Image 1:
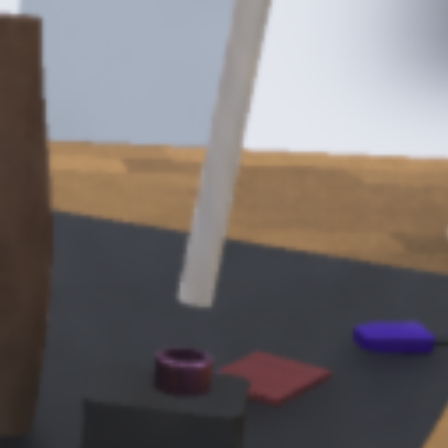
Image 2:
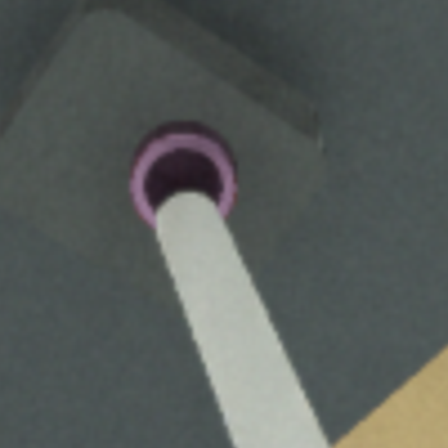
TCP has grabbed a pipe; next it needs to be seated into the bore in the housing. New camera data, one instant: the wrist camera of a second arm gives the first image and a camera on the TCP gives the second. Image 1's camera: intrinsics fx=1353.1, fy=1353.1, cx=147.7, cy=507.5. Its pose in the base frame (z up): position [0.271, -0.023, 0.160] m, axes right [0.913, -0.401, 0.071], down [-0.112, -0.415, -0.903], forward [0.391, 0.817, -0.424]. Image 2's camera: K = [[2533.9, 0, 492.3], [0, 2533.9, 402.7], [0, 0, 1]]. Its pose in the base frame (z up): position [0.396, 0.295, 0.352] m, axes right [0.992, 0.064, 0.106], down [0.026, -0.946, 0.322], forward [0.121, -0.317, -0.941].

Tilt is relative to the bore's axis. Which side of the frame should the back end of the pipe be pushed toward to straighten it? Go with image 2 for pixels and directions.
Left
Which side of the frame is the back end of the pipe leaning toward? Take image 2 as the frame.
Right
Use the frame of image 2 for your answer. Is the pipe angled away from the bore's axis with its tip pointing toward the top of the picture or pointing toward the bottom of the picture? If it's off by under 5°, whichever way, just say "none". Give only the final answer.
none
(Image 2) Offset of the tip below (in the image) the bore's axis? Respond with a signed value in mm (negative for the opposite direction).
1.2
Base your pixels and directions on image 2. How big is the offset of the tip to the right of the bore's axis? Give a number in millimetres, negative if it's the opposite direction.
0.6
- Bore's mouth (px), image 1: (184, 355)
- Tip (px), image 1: (194, 301)
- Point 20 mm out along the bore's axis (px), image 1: (192, 264)
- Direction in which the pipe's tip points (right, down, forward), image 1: [-0.18, 0.91, 0.38]
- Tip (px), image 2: (188, 224)
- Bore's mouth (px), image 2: (183, 186)
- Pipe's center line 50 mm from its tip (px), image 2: (247, 364)
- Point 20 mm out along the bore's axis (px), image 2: (181, 232)
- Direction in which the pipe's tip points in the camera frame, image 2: [-0.22, -0.32, 0.92]
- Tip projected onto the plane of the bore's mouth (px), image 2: (189, 196)
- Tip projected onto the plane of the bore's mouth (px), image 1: (189, 356)
